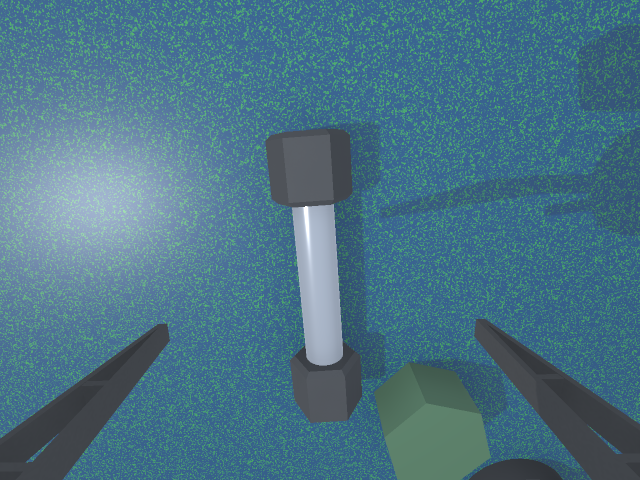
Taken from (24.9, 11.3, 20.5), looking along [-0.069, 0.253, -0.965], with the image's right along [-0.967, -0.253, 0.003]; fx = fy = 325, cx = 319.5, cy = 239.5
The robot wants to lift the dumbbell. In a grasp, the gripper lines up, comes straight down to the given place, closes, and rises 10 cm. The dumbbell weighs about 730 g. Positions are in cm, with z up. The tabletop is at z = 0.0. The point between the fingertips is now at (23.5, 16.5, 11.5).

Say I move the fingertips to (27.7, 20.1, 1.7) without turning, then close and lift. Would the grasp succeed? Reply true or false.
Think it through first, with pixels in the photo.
Open fingertips: (163, 283) and (315, 281)
Their height above the table: 1.7 cm
Way in: a finger hits the dumbbell at (319, 295).
Answer: false

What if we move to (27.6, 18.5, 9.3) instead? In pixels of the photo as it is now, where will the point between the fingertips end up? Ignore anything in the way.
(203, 322)

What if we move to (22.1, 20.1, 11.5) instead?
(333, 430)
